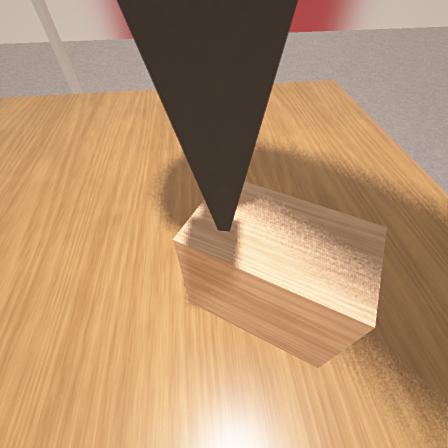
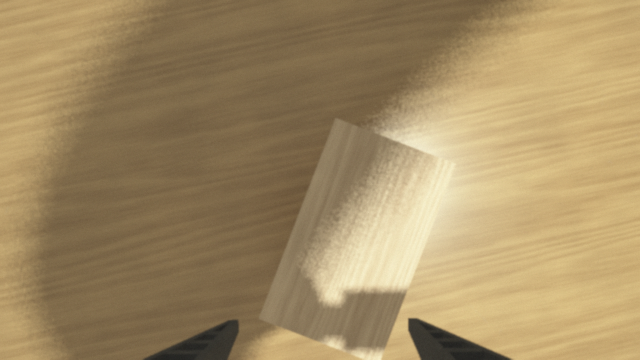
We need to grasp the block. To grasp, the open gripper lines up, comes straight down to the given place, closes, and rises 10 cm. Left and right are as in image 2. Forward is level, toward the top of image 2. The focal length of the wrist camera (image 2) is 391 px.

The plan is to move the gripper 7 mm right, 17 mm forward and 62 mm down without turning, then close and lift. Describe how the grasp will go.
A finger hits the block on the way in.

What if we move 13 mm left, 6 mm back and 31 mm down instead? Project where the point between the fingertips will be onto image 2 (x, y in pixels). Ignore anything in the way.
[294, 314]

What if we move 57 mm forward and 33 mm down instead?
[323, 182]
